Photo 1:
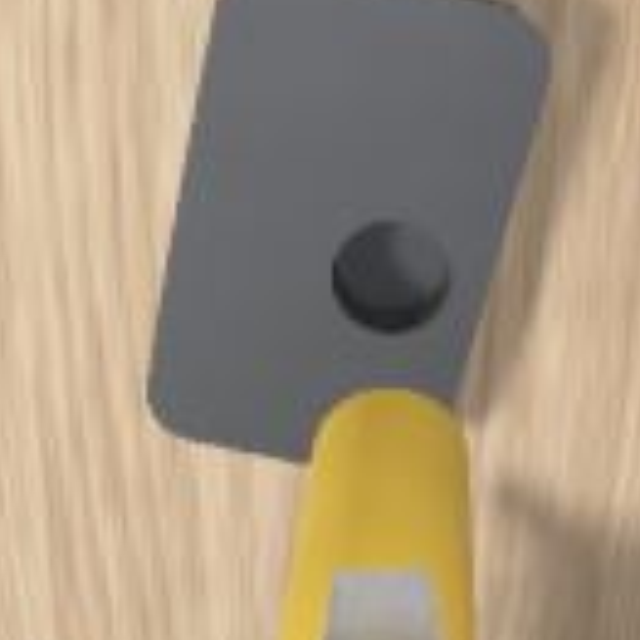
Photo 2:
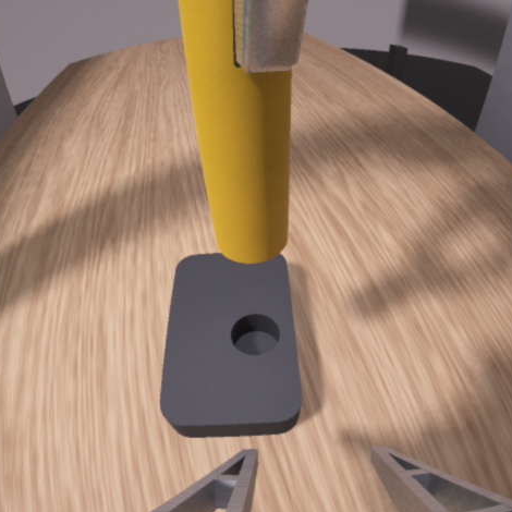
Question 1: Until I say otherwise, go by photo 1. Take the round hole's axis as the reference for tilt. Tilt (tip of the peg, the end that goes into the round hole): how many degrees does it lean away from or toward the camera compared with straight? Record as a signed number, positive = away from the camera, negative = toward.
-2°

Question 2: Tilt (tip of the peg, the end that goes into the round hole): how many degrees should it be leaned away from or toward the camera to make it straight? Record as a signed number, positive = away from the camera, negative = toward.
2°

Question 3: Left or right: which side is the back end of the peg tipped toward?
Left

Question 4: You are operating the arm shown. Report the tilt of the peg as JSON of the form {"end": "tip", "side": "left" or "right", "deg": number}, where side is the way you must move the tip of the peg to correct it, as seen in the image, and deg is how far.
{"end": "tip", "side": "left", "deg": 2}

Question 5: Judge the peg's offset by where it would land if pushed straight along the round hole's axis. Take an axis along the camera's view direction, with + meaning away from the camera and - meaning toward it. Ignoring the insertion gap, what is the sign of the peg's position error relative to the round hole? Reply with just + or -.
+

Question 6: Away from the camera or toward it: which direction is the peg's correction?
Toward the camera.

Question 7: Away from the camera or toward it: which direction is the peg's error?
Away from the camera.
